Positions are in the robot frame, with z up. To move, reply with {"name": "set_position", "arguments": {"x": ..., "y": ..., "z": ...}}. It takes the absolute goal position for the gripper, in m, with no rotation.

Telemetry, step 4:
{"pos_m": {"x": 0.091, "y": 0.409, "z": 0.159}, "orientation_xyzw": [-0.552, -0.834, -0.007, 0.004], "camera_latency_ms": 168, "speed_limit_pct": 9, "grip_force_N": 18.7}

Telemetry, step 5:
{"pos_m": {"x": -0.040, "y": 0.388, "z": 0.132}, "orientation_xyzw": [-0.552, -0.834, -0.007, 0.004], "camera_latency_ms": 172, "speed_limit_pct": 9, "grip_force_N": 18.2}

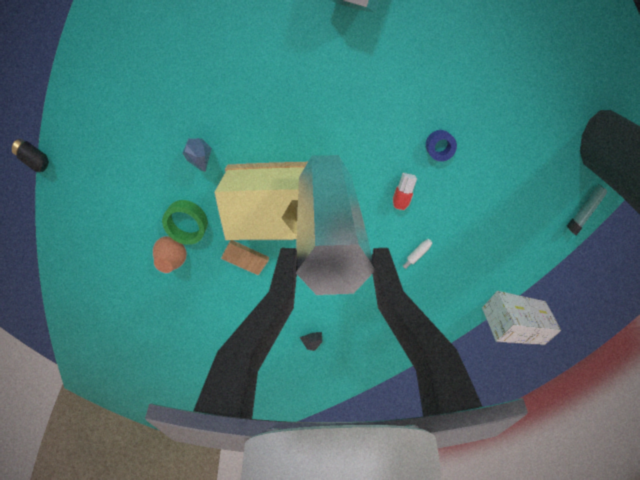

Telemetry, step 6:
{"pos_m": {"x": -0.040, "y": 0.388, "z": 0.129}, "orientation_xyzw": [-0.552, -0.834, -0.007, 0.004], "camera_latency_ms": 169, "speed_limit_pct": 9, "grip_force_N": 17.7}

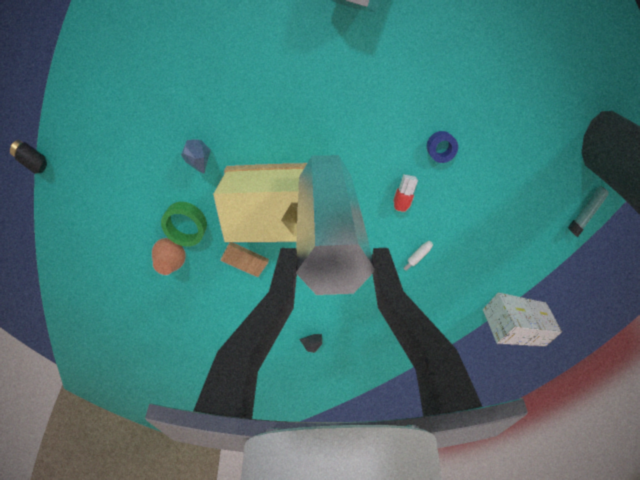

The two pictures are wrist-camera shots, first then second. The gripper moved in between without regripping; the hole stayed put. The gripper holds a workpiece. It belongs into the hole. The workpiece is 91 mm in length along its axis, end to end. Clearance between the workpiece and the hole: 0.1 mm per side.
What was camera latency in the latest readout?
169 ms
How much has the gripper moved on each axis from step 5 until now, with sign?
{"x": 0.000, "y": 0.000, "z": -0.003}
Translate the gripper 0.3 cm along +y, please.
{"name": "set_position", "arguments": {"x": -0.040, "y": 0.391, "z": 0.129}}
